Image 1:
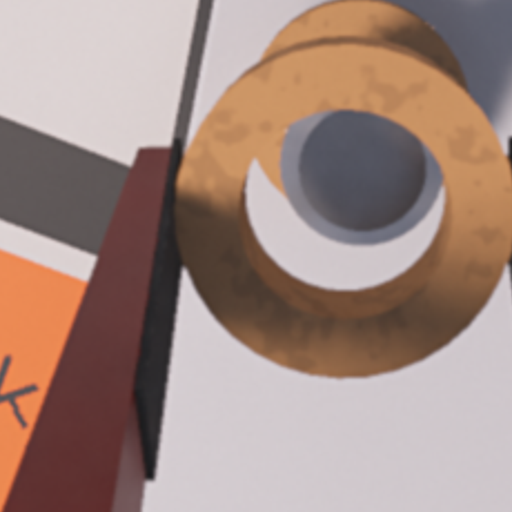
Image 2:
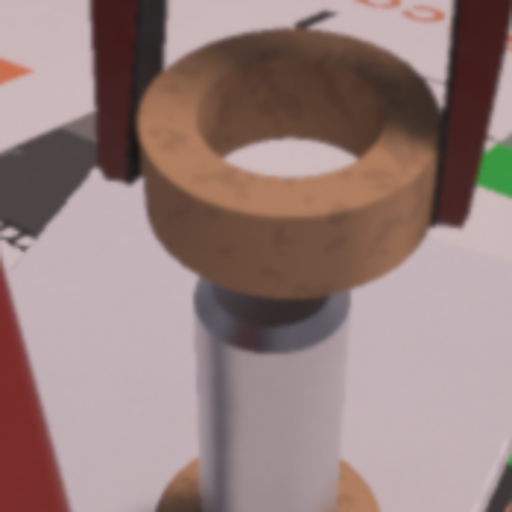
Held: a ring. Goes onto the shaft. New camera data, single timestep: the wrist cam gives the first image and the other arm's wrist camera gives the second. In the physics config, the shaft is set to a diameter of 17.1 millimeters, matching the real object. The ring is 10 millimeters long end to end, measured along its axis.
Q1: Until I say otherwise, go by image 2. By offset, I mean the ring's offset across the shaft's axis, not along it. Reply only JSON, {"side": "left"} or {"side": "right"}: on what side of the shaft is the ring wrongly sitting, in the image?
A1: {"side": "right"}
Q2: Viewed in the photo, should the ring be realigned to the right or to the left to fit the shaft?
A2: Left
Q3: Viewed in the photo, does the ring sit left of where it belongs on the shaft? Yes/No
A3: No
